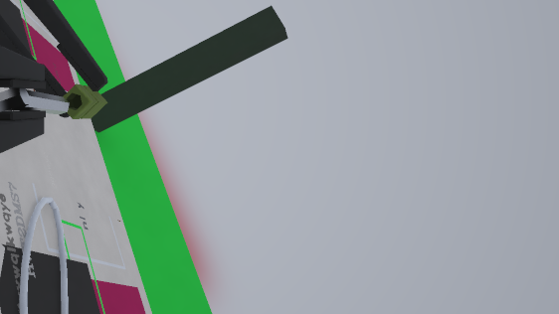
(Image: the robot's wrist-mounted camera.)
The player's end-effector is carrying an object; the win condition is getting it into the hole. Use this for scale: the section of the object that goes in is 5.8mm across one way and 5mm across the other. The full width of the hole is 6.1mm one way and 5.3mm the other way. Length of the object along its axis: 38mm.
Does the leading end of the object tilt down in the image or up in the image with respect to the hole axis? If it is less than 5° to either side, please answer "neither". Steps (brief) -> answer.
Leading end at (61, 105)
30 mm back along its center line: (23, 100)
If it were straight, that would be at (23, 104)
The difference has a component of 4.8 px up in the image
At about 3.74 px/mm, that's 4.8 / 3.74 = 1.3 mm
Its rear end leans asin(1.3 / 30) = 2° that way, so its leading end points down in the image
Answer: neither
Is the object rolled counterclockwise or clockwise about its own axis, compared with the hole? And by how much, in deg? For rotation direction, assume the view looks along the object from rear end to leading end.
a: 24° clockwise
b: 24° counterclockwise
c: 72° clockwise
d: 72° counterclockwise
a
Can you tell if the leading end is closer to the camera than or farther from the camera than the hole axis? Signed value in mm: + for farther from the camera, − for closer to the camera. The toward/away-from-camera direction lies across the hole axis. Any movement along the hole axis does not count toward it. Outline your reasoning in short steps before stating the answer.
Leading end at (61, 105), hole at (73, 101)
Gap along the axis ≈ 7.6 mm
Pushed straight in, it lands at (69, 106)
Its miss has a component of 4.5 px farther from the camera
Scale that way ≈ 2.82 px/mm
Offset = 4.5 / 2.82 = 1.6 mm
Answer: +1.6
